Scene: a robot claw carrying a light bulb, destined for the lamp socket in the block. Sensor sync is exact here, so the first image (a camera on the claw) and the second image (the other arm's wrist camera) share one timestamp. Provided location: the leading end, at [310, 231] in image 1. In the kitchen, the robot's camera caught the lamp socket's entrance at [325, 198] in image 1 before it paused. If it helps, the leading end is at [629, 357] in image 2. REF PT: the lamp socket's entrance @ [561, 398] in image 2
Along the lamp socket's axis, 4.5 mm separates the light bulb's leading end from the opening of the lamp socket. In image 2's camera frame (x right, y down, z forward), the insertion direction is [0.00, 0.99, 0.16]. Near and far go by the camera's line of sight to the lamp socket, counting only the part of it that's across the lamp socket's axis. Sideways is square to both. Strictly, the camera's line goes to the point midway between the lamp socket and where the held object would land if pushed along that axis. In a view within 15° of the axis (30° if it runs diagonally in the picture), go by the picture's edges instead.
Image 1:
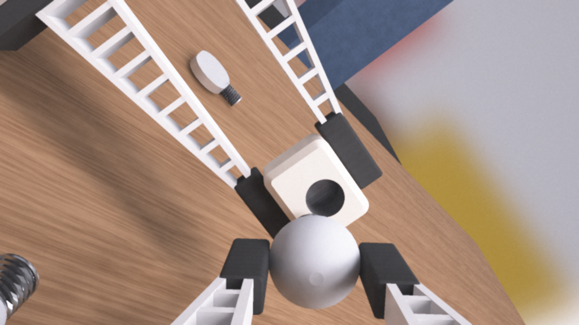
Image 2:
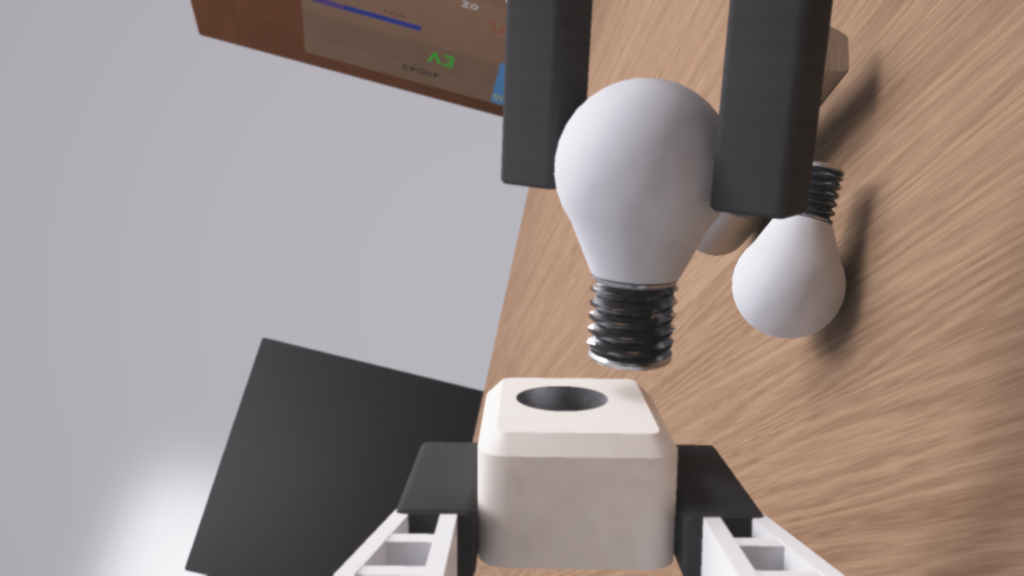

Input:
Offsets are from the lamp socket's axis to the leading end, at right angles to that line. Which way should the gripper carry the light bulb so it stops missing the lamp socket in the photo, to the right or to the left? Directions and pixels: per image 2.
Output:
It should carry it to the left.
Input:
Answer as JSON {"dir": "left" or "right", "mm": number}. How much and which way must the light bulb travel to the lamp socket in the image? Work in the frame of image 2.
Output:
{"dir": "left", "mm": 9.0}
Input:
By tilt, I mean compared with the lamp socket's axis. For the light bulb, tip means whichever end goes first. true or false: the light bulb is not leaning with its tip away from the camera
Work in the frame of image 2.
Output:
false
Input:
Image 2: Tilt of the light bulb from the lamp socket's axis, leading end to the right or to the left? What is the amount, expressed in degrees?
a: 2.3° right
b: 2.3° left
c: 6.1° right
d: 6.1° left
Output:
b
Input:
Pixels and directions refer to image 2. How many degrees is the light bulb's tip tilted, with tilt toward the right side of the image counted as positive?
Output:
-2.3°
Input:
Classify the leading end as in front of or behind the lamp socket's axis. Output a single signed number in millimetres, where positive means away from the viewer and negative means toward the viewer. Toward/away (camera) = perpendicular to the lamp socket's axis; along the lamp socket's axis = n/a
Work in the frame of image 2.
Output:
+5.3
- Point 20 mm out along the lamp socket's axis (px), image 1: [335, 218]
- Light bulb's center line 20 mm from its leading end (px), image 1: [313, 253]
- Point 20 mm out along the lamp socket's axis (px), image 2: [564, 249]
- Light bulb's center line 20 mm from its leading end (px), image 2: [639, 214]
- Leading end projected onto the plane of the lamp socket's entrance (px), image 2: [628, 389]
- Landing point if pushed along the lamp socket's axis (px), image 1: [308, 226]
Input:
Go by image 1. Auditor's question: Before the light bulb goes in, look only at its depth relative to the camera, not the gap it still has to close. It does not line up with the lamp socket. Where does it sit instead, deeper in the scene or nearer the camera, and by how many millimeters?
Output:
Deeper in the scene, 6.5 mm
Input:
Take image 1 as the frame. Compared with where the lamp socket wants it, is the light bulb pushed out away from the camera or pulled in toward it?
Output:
Pushed out
